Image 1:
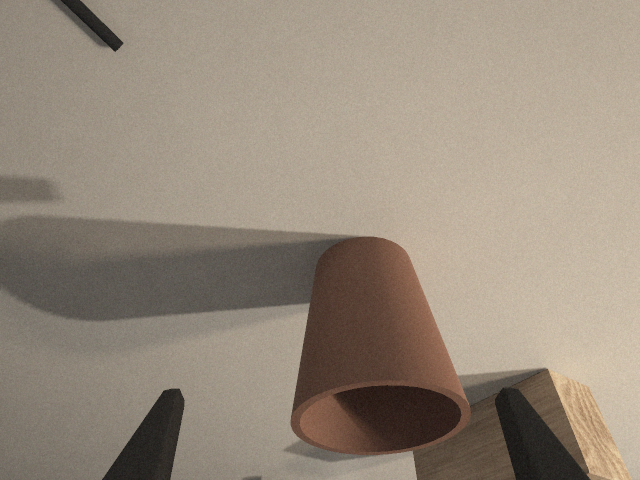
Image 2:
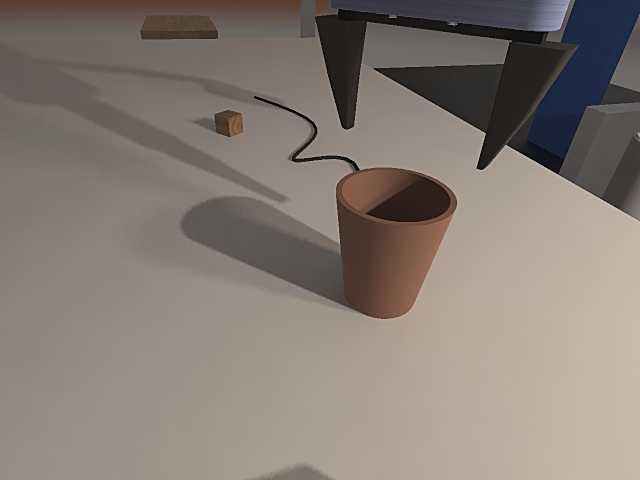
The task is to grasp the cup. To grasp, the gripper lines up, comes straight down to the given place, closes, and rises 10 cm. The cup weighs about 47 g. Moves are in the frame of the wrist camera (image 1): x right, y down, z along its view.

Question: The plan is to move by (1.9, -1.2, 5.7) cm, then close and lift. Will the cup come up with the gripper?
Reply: Yes.

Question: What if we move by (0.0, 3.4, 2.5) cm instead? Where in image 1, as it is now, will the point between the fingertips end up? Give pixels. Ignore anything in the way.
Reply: (338, 467)

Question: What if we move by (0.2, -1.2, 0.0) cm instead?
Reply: (347, 352)
